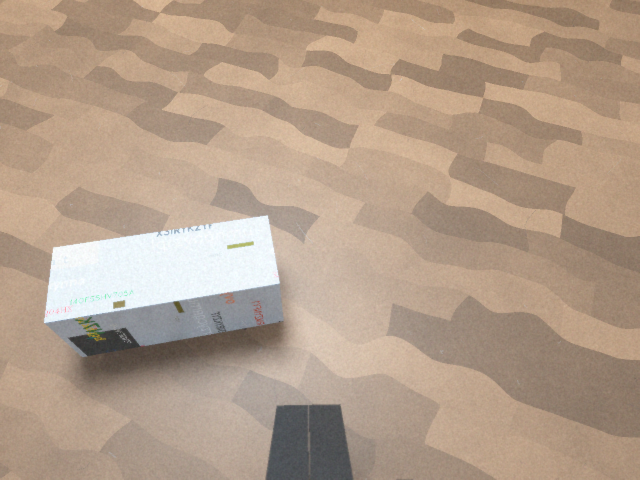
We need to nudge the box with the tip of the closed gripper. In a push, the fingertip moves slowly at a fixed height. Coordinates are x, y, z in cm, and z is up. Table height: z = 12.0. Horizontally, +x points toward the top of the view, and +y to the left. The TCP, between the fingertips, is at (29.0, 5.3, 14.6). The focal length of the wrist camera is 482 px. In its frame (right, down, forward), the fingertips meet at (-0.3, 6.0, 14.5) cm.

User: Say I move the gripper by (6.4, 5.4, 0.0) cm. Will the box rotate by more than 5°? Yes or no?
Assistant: Yes
